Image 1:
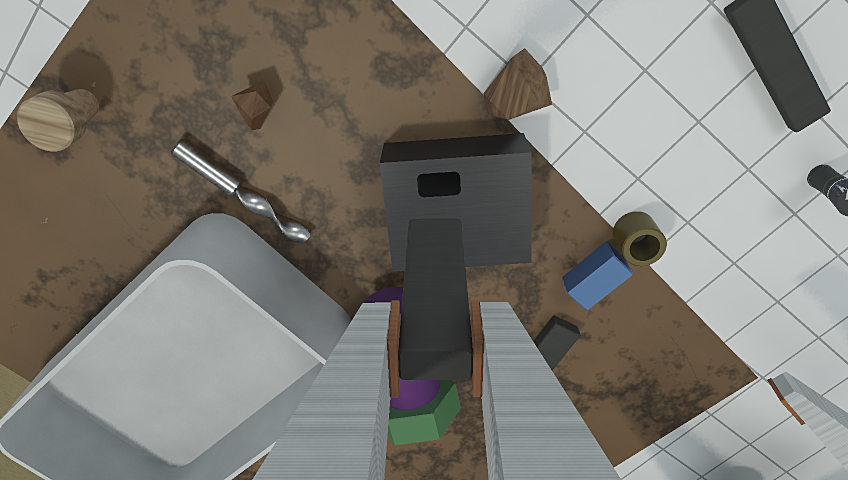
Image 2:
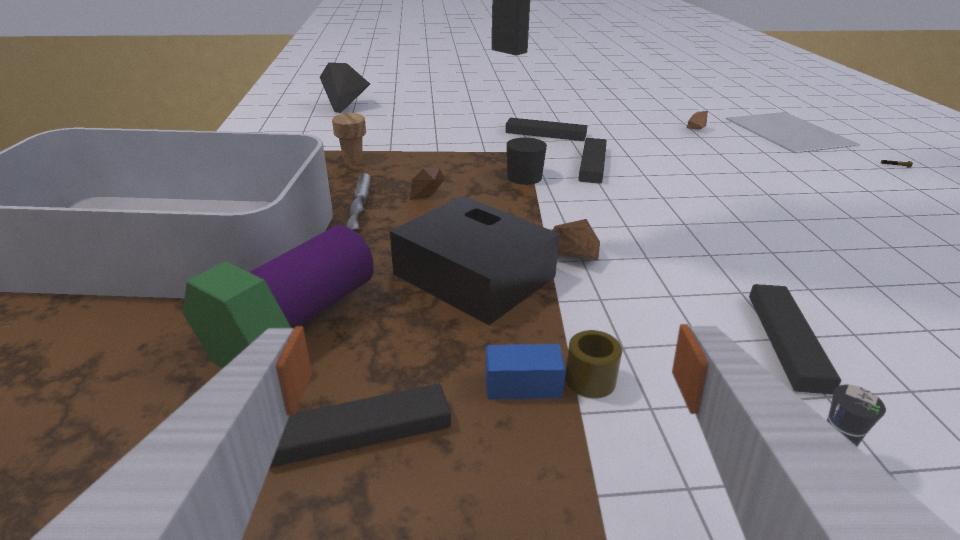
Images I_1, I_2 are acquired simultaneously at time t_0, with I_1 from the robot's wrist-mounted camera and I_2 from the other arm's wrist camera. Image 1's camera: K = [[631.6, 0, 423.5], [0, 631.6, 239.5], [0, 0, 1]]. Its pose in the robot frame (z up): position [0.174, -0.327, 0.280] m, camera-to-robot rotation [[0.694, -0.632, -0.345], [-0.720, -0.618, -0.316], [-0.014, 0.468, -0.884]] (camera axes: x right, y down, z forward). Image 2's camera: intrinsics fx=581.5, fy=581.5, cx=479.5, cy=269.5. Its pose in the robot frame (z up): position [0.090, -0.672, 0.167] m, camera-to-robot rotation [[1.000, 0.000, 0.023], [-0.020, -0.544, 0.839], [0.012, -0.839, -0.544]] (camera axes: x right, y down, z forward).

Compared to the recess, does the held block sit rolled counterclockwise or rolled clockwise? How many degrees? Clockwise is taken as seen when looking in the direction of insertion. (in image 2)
Clockwise, 4°
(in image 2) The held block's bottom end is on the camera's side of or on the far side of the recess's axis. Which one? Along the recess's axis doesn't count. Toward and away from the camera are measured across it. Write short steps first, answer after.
Image 2: leading end at x=509, y=51, recess at x=482, y=216
Image 1: leading end at x=435, y=230, recess at x=439, y=184
Let g be the gap along the axis, d the offset away from image 2's camera, and s the offset to the right in image 2
s ≈ 10.8 mm
In image 2 it looks 76.7 mm out along the axis: 0.89 g + 0.46 d - 0.01 s = 76.7
In image 1 it looks 14.2 mm out along the axis: 0.39 g - 0.69 d - 0.61 s = 14.2
Solving: g = 78.8 mm, d = 14.4 mm
Final answer: Far side
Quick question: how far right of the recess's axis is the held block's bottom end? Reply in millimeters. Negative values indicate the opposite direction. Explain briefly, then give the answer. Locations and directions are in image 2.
Leading end at x=509, y=51, recess at x=482, y=216
Gap along the axis ≈ 79.1 mm
Pushed straight in, it lands at x=503, y=204
Its miss has a component of 20.3 px right
Scale that way ≈ 1.89 px/mm
Offset = 20.3 / 1.89 = 10.7 mm
Final answer: +10.7
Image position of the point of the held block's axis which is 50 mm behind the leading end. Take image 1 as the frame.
x=435, y=325
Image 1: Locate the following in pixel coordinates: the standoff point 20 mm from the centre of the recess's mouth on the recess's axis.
x=439, y=203
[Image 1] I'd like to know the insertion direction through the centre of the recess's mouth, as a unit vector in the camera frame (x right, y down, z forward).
[0.01, -0.47, 0.88]
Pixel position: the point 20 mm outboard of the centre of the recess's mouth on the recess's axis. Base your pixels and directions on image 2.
x=483, y=181
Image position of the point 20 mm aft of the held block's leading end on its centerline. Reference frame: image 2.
x=511, y=4
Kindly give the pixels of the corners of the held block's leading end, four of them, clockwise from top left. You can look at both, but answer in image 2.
x=491, y=50, x=502, y=47, x=527, y=52, x=516, y=55
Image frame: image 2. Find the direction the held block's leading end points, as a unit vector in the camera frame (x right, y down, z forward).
[-0.01, 0.84, 0.54]
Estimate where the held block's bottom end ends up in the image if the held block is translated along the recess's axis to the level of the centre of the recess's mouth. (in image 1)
x=434, y=145
